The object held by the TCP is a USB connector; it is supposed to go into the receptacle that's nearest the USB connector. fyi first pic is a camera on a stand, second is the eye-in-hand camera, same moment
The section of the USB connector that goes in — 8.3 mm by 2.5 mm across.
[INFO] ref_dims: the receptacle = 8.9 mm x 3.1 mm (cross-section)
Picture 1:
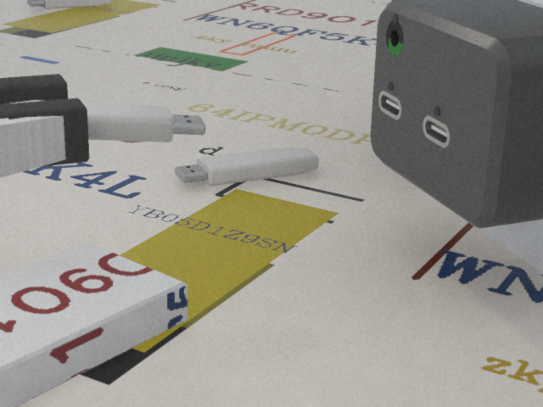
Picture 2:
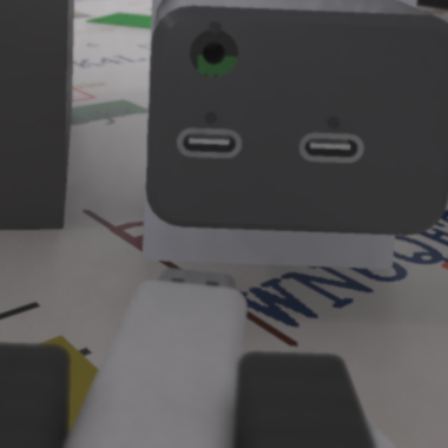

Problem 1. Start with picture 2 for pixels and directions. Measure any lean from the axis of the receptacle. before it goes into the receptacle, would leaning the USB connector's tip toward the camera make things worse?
no
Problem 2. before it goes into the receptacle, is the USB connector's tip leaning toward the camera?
no
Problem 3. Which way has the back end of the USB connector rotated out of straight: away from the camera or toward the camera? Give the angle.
Toward the camera, 6°
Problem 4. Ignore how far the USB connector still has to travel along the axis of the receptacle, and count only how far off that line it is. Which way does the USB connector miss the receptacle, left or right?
left
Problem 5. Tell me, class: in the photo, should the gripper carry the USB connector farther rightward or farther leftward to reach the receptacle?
It should carry it farther rightward.
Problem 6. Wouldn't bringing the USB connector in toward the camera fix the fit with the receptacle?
Yes
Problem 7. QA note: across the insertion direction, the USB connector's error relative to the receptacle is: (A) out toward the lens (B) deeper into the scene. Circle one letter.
B
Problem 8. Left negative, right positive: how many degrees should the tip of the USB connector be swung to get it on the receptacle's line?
-7°
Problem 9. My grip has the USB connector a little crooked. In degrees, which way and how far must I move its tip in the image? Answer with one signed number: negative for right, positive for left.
7°
